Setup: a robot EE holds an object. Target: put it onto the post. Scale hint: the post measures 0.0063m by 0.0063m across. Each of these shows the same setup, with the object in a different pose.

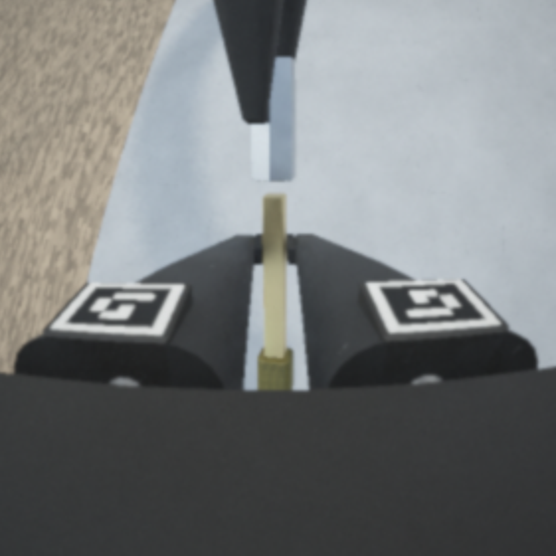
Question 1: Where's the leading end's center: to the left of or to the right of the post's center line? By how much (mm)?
0 mm

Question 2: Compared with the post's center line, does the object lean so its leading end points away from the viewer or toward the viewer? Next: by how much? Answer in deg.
0°

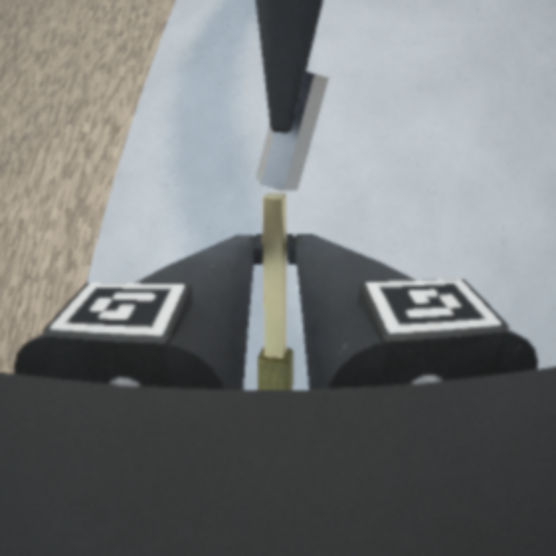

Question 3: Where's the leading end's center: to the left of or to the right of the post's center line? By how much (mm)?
Right, 1 mm

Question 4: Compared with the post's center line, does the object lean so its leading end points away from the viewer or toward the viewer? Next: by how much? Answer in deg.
Away, 3°

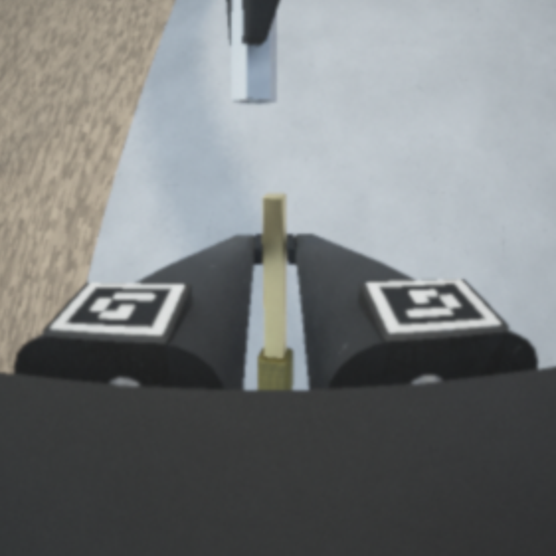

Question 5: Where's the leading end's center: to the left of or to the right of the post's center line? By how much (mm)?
Left, 5 mm

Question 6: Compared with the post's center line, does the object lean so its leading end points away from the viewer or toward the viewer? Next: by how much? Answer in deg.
Toward, 7°

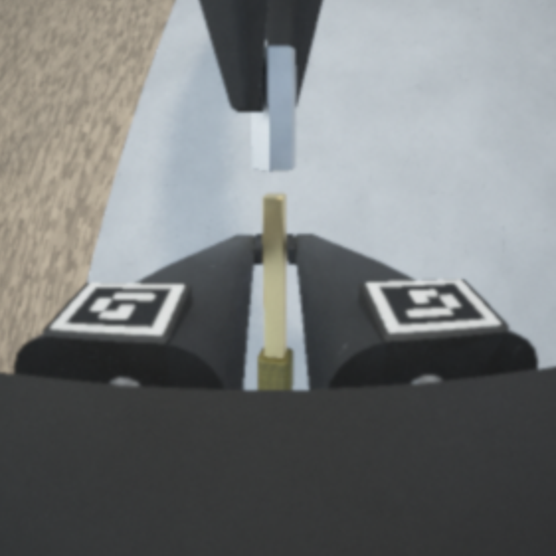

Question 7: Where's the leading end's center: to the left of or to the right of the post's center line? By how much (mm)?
0 mm

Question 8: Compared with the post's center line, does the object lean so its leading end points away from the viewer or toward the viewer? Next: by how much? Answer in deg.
0°

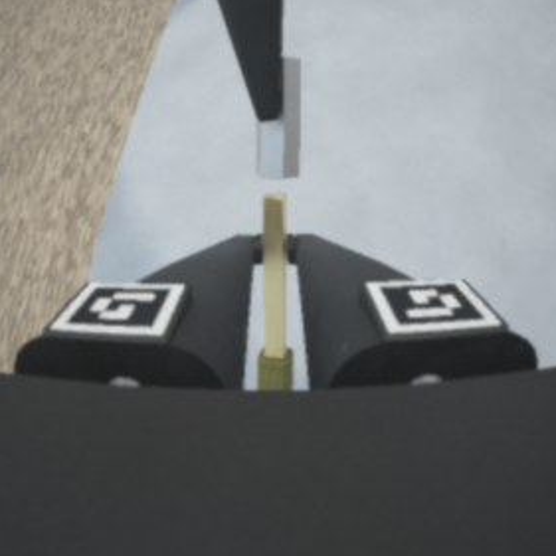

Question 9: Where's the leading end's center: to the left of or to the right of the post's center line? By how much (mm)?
Right, 1 mm

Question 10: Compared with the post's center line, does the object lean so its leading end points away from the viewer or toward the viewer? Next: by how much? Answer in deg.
Toward, 2°

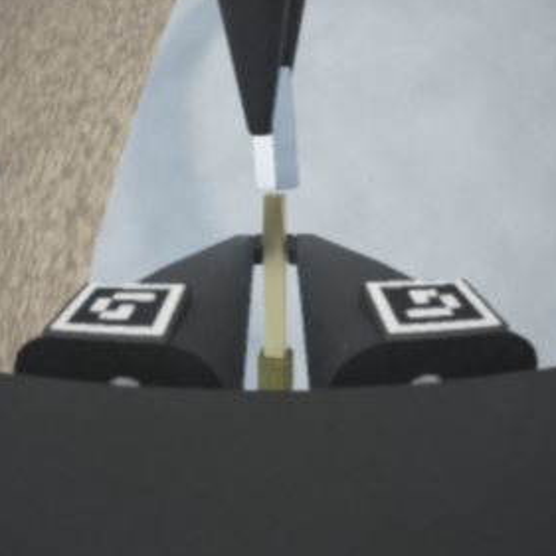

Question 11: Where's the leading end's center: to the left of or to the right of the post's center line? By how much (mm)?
Right, 1 mm

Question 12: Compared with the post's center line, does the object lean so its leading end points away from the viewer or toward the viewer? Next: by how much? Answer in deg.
Toward, 8°

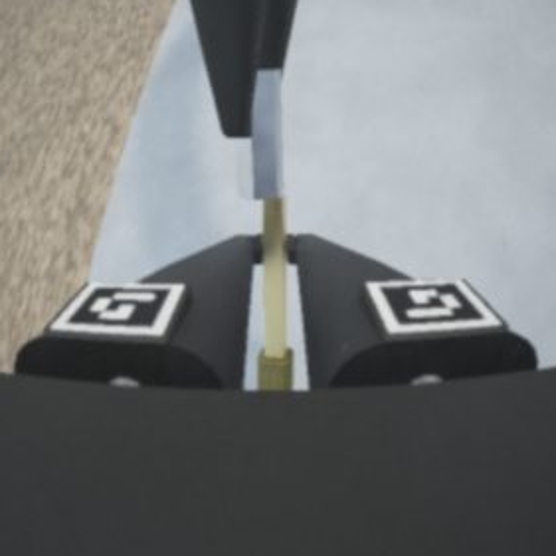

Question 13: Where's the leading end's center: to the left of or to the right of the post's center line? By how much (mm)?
Left, 4 mm

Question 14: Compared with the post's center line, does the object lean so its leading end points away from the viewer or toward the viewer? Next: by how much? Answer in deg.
Away, 7°

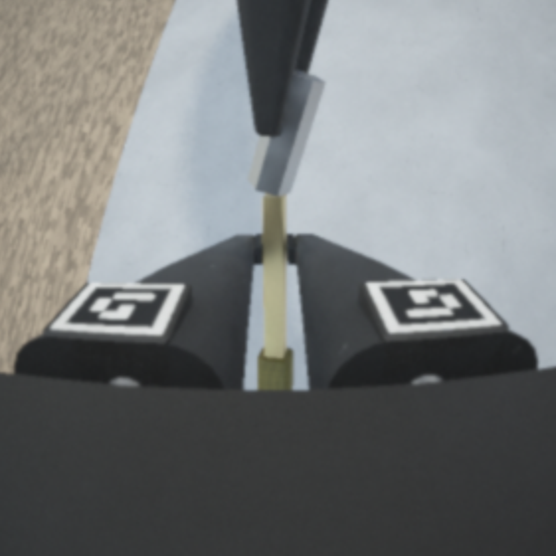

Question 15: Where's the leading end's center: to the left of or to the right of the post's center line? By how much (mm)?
Left, 2 mm

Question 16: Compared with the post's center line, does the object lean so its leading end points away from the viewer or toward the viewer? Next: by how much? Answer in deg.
Away, 13°
